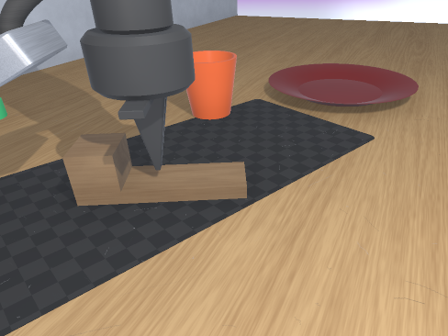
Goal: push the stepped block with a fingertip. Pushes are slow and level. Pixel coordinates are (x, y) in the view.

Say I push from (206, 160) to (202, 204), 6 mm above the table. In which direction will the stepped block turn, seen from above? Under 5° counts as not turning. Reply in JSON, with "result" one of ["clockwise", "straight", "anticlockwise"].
{"result": "clockwise"}
